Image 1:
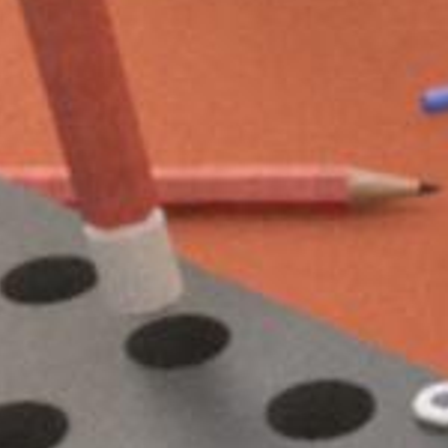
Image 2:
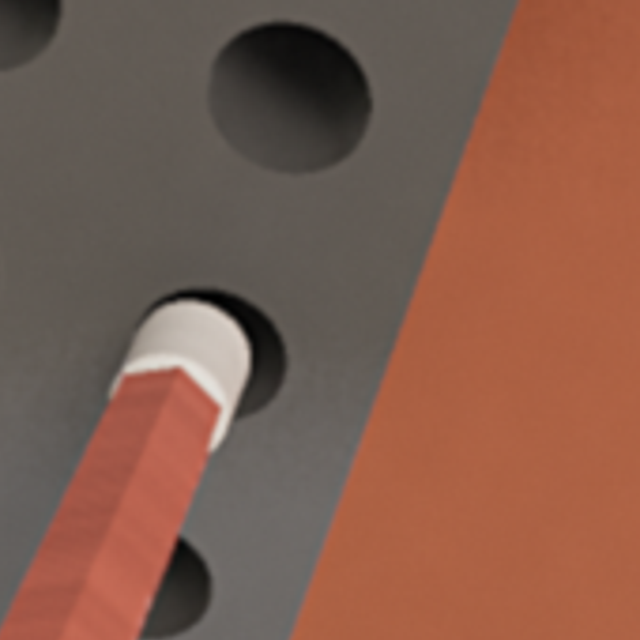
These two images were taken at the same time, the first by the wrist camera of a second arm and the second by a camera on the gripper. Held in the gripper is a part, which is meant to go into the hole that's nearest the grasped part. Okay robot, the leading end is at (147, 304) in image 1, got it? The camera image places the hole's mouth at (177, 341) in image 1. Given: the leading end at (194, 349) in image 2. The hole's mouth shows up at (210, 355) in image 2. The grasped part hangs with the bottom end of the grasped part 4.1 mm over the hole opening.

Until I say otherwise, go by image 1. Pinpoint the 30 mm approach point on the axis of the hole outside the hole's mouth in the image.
(136, 77)
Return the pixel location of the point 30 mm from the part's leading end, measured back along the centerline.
(71, 34)
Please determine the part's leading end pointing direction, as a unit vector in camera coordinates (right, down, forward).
[0.13, 0.85, 0.52]
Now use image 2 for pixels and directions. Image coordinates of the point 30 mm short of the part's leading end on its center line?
(105, 554)
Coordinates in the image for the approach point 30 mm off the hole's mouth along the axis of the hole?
(136, 601)
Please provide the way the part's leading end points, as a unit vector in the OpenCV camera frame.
[0.05, -0.52, 0.85]
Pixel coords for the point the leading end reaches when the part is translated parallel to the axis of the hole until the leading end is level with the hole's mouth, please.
(203, 320)
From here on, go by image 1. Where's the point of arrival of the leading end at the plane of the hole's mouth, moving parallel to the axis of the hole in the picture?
(152, 337)
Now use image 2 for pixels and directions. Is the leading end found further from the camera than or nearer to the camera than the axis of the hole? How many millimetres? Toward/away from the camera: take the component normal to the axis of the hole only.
nearer, 2.7 mm
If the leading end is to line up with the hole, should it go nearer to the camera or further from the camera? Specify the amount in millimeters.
further, 2.7 mm
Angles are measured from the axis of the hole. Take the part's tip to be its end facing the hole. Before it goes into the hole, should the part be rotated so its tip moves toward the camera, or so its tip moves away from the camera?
It should be rotated so its tip moves toward the camera.
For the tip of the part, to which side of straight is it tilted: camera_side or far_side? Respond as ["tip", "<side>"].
["tip", "far_side"]
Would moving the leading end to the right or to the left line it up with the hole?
right
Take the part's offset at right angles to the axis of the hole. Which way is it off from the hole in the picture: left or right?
Left
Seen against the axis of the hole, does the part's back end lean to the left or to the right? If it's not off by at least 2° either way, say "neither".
left
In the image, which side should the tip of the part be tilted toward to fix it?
Left
